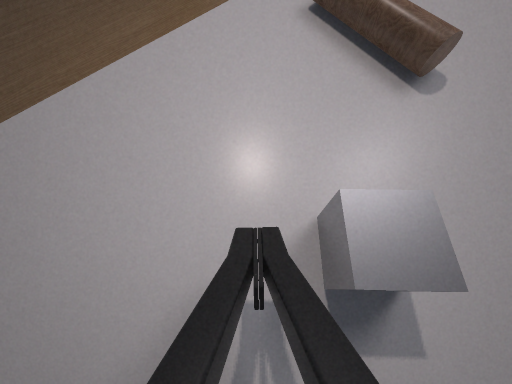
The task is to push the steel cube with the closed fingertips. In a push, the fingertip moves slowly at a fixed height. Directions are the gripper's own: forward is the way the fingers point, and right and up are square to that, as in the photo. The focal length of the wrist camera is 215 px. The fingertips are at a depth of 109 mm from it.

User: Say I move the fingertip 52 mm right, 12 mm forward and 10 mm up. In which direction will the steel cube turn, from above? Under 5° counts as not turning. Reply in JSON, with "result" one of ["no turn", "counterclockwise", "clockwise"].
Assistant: {"result": "clockwise"}

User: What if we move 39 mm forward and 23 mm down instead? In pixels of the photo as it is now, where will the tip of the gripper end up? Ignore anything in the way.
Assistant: (257, 229)

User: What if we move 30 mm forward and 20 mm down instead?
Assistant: (257, 233)

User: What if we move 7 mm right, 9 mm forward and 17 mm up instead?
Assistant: (269, 199)

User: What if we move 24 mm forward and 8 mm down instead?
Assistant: (257, 224)

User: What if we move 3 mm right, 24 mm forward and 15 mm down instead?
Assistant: (261, 232)
